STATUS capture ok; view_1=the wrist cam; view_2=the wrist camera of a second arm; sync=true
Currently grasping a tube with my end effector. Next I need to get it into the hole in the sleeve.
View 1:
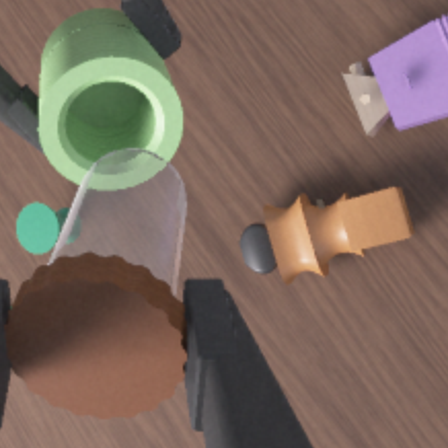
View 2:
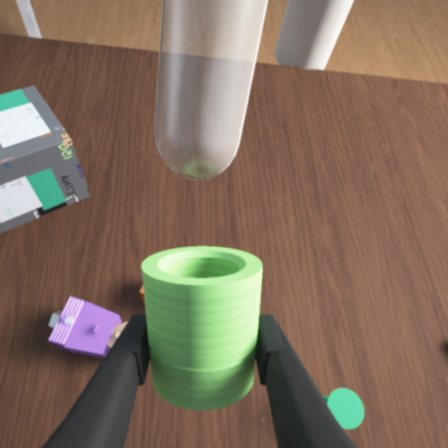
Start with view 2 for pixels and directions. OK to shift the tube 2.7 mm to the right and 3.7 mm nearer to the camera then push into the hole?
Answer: No. Swing the tube's tail end 9° to the left and 10° further from the camera, pivoting on its tip. Then make that move, and guide it straight in.
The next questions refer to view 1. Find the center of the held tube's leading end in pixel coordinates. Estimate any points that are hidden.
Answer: (138, 177)
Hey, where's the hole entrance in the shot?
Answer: (111, 127)
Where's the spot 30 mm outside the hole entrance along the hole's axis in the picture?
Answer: (121, 185)
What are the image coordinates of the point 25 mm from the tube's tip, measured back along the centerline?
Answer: (123, 236)
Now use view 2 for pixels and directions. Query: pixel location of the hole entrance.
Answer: (202, 262)
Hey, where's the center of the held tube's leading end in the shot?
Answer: (192, 177)
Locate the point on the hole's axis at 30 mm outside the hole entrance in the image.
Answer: (201, 159)
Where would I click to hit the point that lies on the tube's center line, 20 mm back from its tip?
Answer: (202, 99)
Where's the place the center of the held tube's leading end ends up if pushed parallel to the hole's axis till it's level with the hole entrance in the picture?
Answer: (193, 258)
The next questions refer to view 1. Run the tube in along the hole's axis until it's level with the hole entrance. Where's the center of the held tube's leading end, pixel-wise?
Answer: (128, 130)
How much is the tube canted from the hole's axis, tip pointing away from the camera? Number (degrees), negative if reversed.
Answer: +4
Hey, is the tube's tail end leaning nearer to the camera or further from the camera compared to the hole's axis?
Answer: nearer
